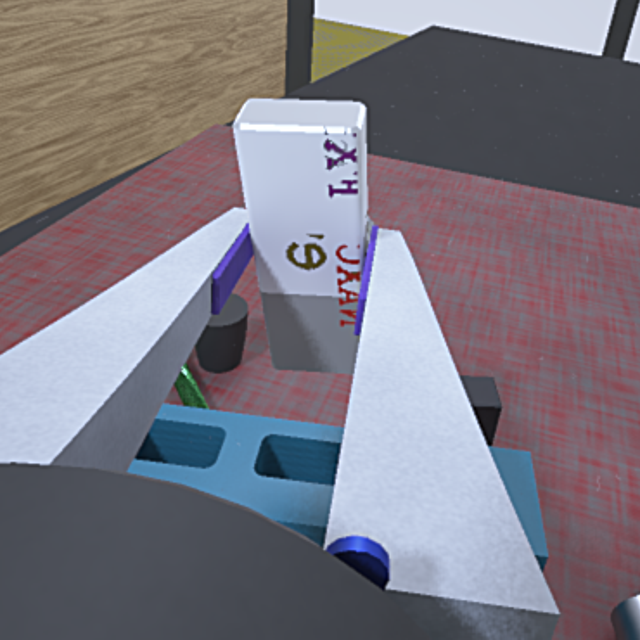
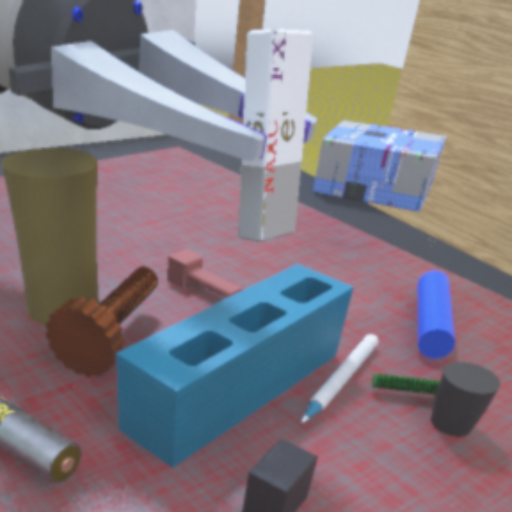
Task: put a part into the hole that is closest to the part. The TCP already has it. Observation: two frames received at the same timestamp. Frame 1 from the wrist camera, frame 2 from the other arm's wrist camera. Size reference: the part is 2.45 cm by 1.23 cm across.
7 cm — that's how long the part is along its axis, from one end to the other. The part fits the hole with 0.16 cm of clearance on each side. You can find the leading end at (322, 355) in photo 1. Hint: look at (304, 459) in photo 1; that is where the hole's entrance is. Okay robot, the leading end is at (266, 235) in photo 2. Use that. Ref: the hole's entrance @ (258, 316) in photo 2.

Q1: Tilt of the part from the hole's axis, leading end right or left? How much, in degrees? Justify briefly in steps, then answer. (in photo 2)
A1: Leading end at (266, 235)
50 mm back along its center line: (276, 96)
If it were straight, that would be at (286, 99)
The difference has a component of 10.7 px left
At about 2.78 px/mm, that's 10.7 / 2.78 = 3.8 mm
Its back end leans asin(3.8 / 50) = 4° that way, so its leading end points right
Final answer: 4 degrees right
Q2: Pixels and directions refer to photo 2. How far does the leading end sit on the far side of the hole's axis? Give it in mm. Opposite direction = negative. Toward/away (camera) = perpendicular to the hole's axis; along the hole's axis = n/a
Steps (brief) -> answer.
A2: Photo 2: leading end at (266, 235), hole at (258, 316)
Photo 1: leading end at (322, 355), hole at (304, 459)
Let g be the gap along the axis, d the offset away from photo 2's camera, and s the offset to the right in photo 2
s ≈ -1.4 mm
In photo 2 it looks 32.9 mm out along the axis: 0.87 g + 0.49 d = 32.9
In photo 1 it looks 2.7 mm across the axis (right is positive): -0.89 d - 0.46 s = 2.7
Solving: g = 39.1 mm, d = -2.3 mm
Final answer: -2.3
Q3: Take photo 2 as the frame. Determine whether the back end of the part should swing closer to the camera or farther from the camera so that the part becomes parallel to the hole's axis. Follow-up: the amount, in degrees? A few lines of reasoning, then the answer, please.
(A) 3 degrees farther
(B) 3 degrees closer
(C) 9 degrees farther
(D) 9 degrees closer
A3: If it were straight, the part would be seen about 68° from end-on
It's seen about 77° from end-on
Its back end leans 77 - 68 = 9° farther from the camera, so its leading end points closer to the camera
Final answer: D
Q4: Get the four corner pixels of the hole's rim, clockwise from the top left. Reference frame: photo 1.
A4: (264, 432), (355, 444), (349, 487), (251, 474)
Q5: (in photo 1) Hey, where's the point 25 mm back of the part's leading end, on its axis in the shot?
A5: (315, 284)
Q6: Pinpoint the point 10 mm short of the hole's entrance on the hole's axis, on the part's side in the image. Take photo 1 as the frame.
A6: (306, 434)
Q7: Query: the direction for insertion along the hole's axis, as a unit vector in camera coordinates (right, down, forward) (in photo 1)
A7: [-0.10, 0.87, 0.47]
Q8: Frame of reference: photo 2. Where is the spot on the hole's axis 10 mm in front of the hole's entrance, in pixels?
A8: (261, 296)
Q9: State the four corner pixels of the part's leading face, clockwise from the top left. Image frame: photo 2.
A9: (238, 238), (272, 228), (293, 232), (260, 242)
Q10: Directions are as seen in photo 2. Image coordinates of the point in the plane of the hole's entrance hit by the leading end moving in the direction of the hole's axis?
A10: (254, 318)
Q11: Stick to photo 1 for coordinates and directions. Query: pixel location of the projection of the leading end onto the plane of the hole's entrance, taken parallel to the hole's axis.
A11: (314, 460)
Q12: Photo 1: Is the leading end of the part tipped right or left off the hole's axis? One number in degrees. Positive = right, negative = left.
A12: +6
